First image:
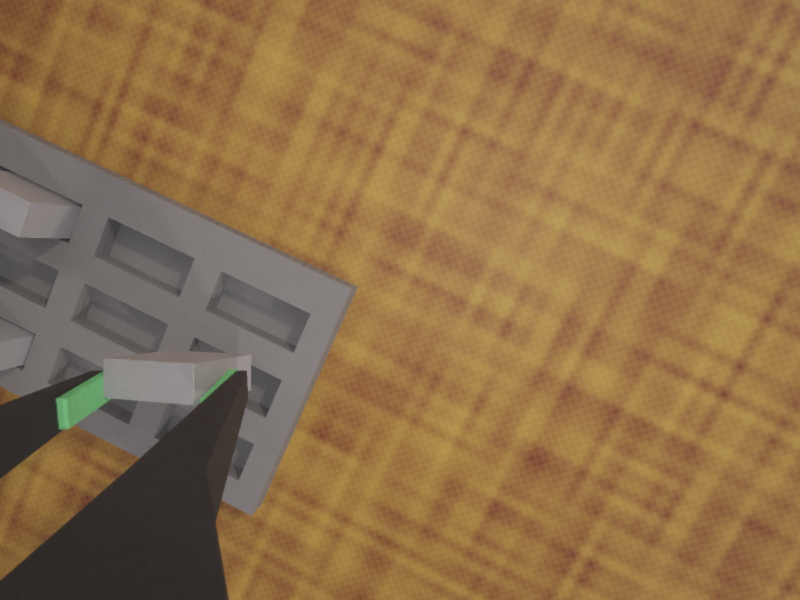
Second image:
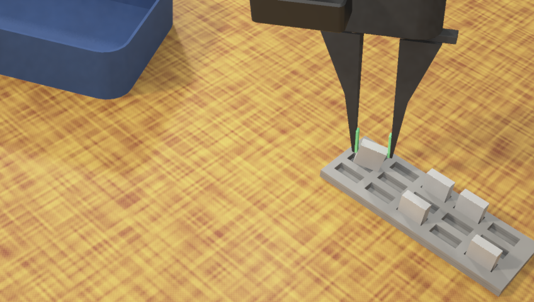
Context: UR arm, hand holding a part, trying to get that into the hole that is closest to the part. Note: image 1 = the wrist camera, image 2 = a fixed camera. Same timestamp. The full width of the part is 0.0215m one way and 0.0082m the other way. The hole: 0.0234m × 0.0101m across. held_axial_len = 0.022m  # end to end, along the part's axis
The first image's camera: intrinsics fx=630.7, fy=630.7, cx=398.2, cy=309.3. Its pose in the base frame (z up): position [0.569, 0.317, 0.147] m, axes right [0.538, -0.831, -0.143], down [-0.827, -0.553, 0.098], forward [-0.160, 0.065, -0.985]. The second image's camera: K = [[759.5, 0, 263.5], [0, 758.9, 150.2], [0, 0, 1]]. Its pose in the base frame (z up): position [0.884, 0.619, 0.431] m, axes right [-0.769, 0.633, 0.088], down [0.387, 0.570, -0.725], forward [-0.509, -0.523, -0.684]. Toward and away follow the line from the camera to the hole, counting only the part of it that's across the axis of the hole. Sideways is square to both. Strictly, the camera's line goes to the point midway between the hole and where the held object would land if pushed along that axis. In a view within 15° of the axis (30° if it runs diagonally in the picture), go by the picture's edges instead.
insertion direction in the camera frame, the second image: [-0.09, 0.72, 0.68]
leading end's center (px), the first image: [210, 369]
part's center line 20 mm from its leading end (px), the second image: [374, 148]
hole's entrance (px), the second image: [361, 162]
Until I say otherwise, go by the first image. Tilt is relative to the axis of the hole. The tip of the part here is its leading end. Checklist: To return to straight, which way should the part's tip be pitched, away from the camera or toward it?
The tip should be pitched 6° away from the camera.
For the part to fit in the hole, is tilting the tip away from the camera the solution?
Yes
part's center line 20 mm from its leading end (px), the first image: [154, 379]
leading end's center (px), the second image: [366, 163]
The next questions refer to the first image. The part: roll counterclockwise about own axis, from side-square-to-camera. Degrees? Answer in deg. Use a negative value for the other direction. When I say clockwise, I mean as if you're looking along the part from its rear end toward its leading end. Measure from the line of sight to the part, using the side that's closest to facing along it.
-12
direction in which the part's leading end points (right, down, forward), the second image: [-0.20, 0.62, 0.76]
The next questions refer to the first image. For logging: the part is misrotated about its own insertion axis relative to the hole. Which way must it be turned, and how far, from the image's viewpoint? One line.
clockwise 24 degrees
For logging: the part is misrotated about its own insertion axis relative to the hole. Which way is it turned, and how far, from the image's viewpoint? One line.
counterclockwise 24 degrees
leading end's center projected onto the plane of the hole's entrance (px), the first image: [214, 368]
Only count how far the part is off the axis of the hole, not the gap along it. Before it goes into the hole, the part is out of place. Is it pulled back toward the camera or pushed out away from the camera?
Pushed out
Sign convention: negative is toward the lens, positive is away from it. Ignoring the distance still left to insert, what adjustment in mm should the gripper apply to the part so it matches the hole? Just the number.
-3
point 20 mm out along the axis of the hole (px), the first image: [190, 397]
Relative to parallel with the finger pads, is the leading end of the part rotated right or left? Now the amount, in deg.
right, 17°
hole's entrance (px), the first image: [229, 377]
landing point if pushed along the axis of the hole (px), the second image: [366, 165]
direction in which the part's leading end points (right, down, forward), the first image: [0.29, -0.01, 0.96]
